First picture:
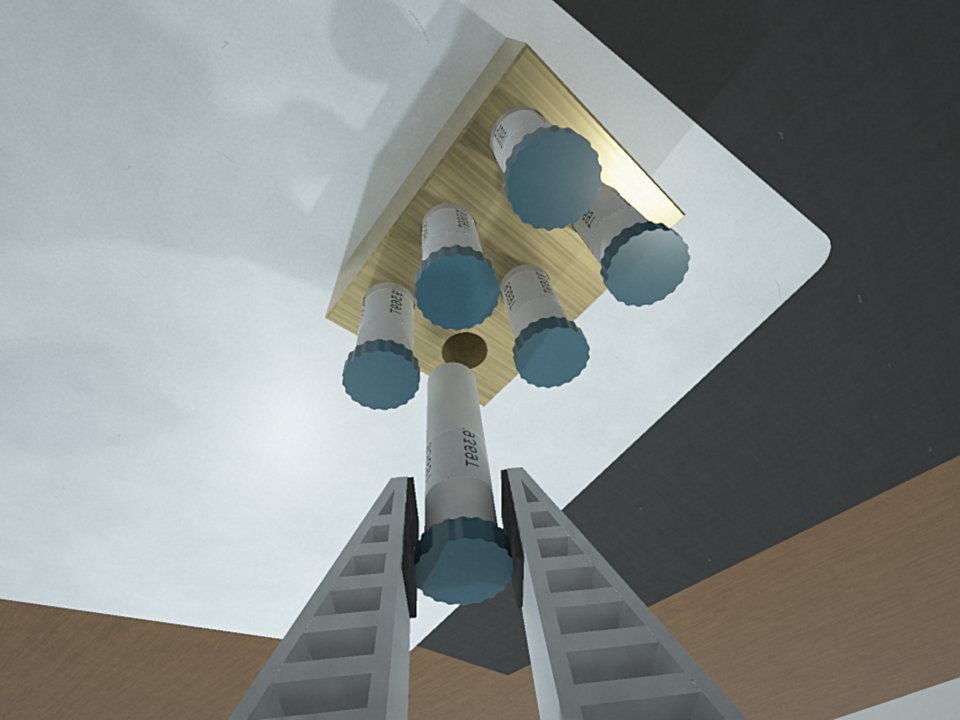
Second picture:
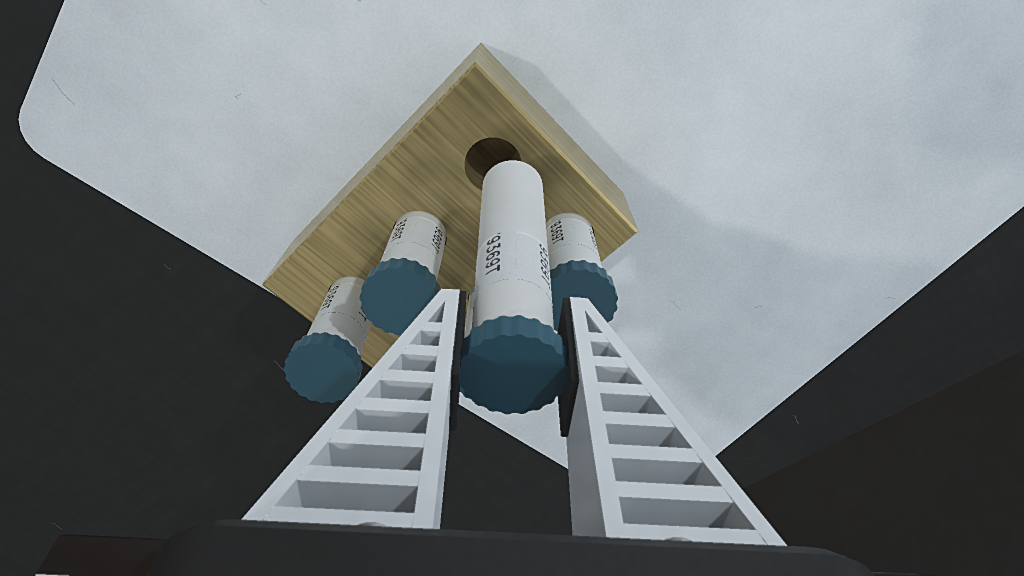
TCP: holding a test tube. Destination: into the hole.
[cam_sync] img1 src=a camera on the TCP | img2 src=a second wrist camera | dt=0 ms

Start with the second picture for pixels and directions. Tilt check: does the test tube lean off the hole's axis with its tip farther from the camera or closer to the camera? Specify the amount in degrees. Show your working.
Tip at (512, 186)
50 mm back along its center line: (512, 302)
If it were straight, that would be at (511, 274)
The difference has a component of 29.4 px farther from the camera
At about 4.35 px/mm, that's 29.4 / 4.35 = 6.8 mm
Its tail end leans asin(6.8 / 50) = 8° that way, so its tip points closer to the camera
Final answer: Closer, 8°
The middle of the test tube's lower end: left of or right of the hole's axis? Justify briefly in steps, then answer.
Tip at (512, 186), hole at (493, 165)
Gap along the axis ≈ 16.2 mm
Pushed straight in, it lands at (512, 166)
Its miss has a component of 19.6 px right
Scale that way ≈ 3.5 px/mm
Offset = 19.6 / 3.5 = 5.6 mm
Final answer: Right
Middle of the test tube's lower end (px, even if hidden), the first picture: (451, 382)
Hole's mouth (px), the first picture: (464, 351)
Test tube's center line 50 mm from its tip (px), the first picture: (458, 493)
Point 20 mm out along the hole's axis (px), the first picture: (469, 387)
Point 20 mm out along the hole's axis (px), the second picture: (490, 190)
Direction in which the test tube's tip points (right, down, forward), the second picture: [0.00, -0.60, 0.80]
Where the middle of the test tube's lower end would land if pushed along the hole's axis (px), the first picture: (449, 353)
